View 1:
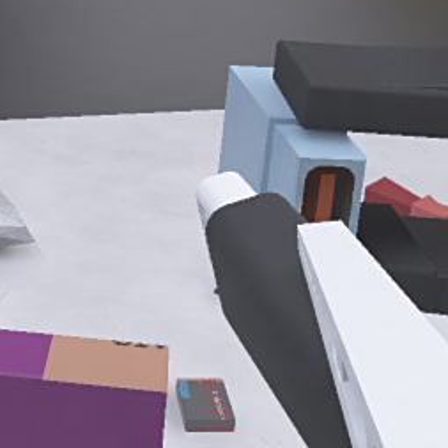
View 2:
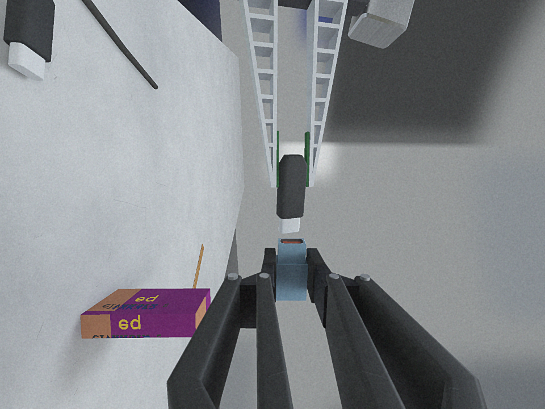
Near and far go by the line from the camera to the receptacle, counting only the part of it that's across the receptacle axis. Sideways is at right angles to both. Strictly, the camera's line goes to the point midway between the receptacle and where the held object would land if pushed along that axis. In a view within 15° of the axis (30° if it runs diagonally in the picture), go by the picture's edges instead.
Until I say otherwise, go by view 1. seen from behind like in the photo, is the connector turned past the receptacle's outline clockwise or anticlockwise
anticlockwise

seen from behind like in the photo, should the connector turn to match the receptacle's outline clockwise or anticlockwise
clockwise

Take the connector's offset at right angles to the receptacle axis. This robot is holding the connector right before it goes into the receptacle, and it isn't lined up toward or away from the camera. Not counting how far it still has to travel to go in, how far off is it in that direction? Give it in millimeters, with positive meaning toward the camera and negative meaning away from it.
+8 mm

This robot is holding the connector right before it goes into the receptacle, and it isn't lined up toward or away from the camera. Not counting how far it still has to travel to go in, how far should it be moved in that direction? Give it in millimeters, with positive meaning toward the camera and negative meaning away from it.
-8 mm

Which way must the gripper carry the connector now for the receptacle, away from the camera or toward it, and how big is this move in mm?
Away from the camera, 8 mm.

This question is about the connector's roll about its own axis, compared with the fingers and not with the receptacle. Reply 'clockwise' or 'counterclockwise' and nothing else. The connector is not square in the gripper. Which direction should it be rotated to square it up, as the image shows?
clockwise

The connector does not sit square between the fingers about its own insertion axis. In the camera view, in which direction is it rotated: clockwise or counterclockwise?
Counterclockwise

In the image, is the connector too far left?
Yes

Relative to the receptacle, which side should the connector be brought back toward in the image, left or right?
Right

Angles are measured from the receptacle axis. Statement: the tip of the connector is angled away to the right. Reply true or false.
false
